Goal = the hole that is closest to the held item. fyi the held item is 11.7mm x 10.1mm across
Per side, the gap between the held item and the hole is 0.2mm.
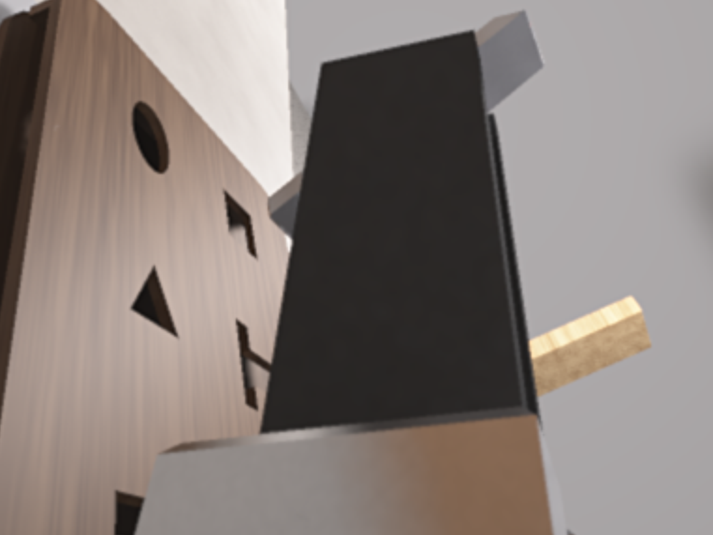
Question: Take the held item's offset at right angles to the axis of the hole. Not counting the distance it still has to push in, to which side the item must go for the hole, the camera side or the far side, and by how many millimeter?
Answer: To the far side, 4 mm.
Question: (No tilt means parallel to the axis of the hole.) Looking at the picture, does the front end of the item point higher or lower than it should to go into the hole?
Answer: lower
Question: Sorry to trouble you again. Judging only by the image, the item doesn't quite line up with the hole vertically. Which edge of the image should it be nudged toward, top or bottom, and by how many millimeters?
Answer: Bottom, 3 mm
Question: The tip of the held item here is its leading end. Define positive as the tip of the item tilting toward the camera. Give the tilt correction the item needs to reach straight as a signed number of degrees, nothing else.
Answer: -9
